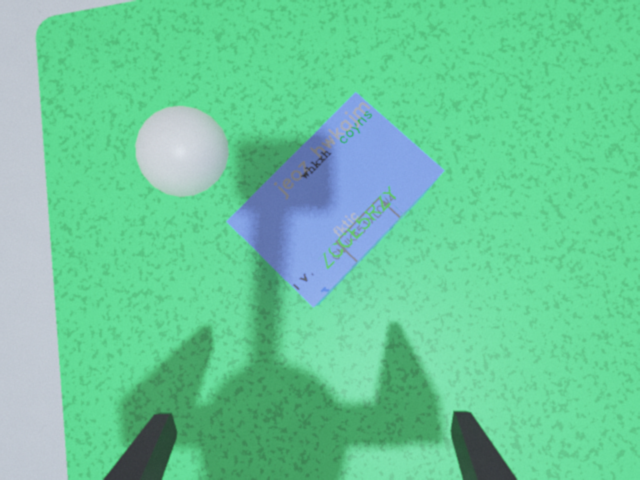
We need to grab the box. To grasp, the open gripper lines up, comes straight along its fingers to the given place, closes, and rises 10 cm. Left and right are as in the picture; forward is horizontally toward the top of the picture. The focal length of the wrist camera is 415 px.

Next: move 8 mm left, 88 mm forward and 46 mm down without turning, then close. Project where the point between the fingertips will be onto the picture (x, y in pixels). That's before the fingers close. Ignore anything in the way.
[301, 191]

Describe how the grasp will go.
A finger hits the box on the way in.

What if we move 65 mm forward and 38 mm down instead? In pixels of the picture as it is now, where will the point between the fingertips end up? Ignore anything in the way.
[317, 238]

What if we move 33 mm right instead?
[412, 423]

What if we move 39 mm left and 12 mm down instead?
[204, 410]

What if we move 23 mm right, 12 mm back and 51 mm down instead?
[369, 415]

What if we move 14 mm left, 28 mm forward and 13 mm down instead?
[274, 331]

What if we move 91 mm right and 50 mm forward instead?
[586, 266]

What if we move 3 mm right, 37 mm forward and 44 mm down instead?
[324, 303]
